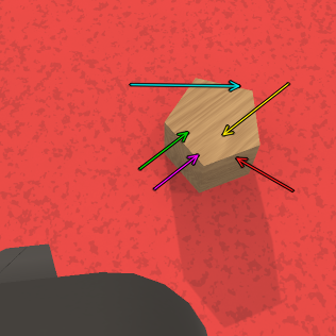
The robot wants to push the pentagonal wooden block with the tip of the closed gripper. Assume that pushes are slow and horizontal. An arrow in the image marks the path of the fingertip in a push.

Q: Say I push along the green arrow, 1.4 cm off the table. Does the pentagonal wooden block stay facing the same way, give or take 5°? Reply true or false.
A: false
